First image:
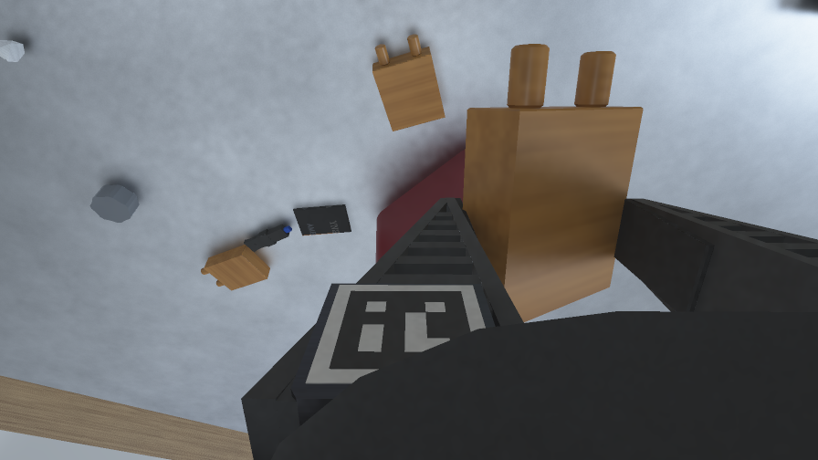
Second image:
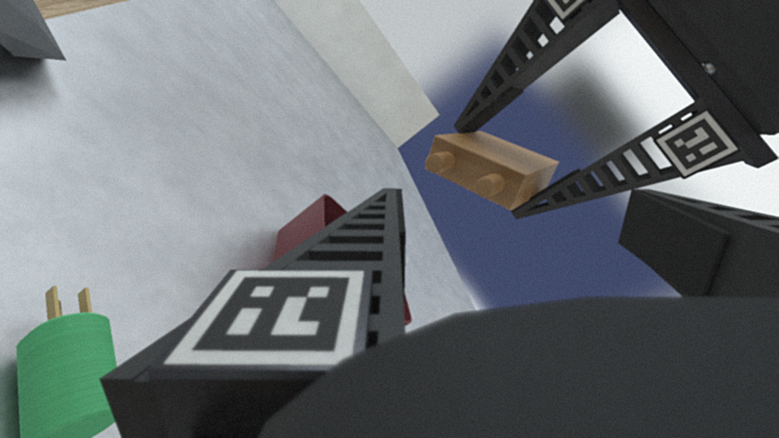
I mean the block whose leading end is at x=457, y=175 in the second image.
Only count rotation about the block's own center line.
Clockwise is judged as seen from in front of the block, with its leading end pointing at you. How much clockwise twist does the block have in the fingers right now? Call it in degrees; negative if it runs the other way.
-32
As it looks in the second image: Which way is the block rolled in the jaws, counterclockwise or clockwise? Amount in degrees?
Counterclockwise, 32°
